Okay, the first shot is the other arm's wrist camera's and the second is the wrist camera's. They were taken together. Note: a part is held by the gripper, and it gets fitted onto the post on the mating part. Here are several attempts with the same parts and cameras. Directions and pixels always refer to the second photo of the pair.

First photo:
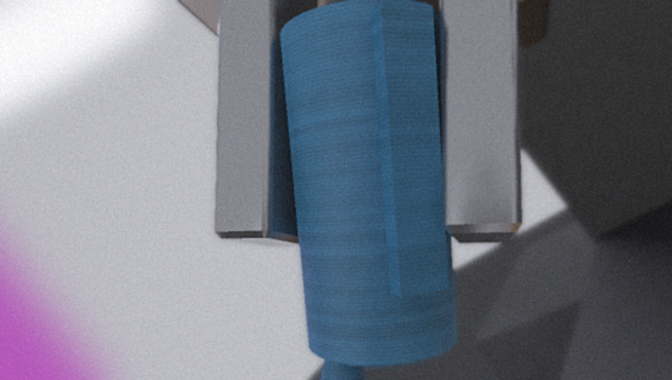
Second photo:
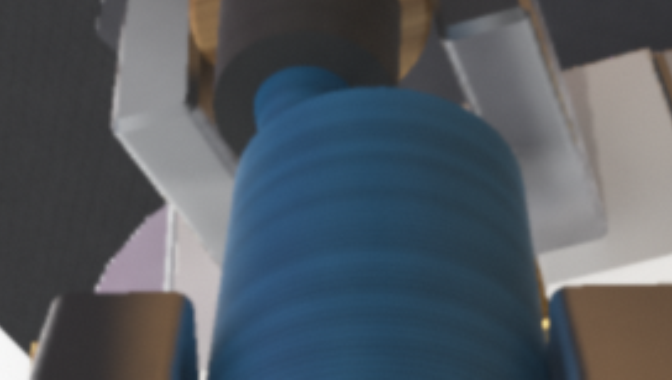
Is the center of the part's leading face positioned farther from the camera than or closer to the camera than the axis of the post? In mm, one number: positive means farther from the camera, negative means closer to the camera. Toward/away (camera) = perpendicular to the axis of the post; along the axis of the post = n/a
-0.7
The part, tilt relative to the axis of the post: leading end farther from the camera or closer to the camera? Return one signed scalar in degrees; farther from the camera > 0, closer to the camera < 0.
-5
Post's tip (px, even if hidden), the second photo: (301,182)

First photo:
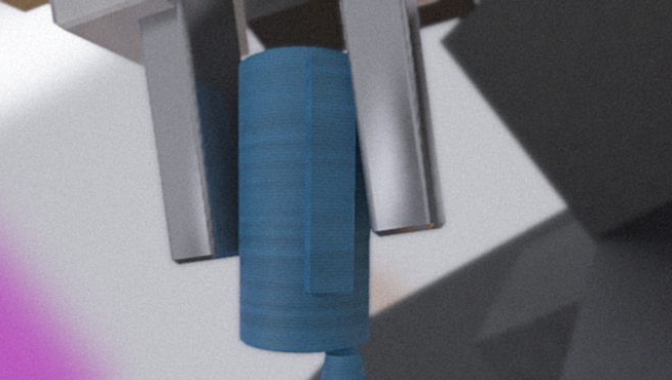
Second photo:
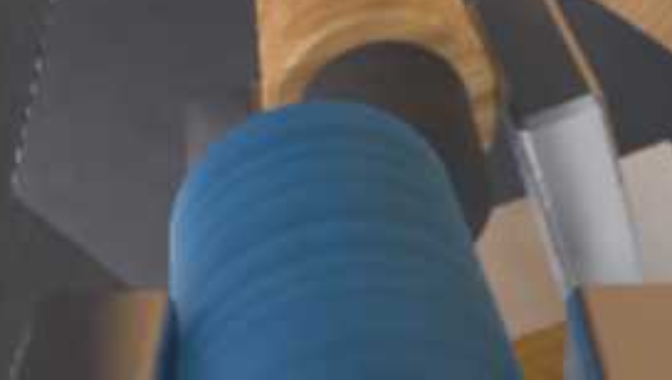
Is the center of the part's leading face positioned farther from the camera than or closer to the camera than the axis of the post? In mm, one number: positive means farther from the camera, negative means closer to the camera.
-6.4
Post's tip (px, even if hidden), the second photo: (422,274)

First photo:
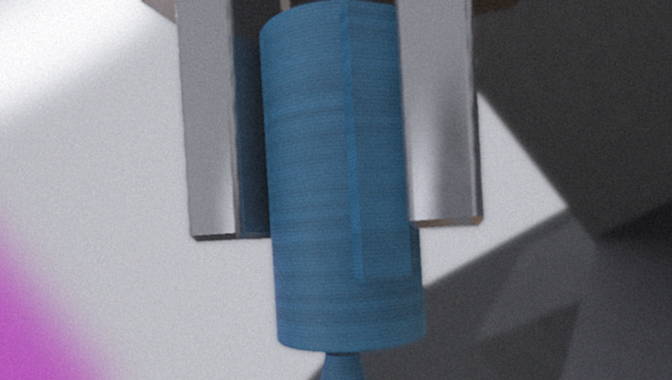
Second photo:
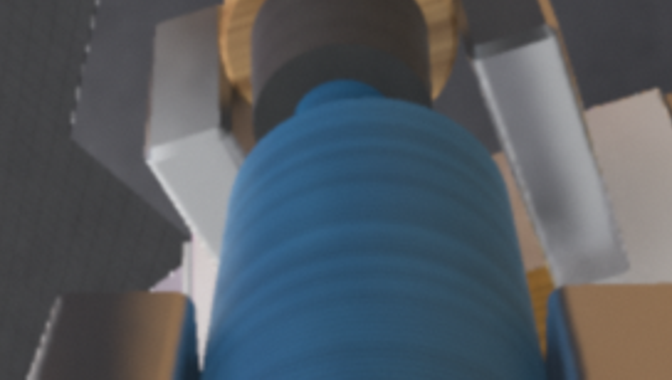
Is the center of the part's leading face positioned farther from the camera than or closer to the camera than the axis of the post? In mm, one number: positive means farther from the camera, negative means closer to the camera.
0.7
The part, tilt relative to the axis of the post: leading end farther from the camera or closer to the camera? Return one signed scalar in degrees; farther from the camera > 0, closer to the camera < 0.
1
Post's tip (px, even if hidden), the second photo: (346,189)

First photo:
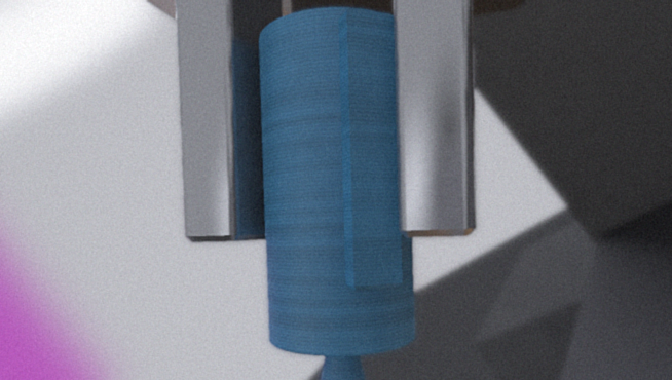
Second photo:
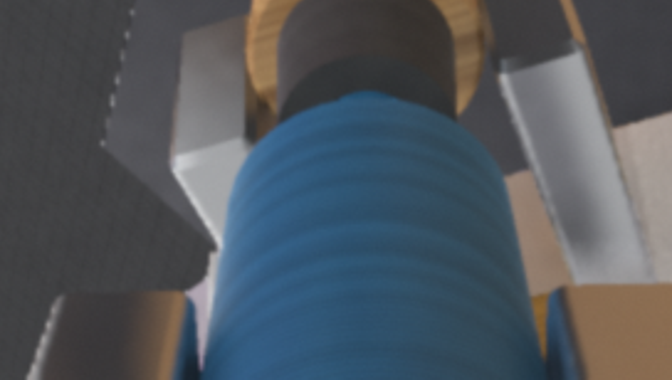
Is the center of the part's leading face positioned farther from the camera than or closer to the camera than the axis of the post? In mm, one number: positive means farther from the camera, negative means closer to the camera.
0.0
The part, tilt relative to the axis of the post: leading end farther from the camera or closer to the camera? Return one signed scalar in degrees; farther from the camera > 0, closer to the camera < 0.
0
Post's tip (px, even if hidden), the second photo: (368,201)
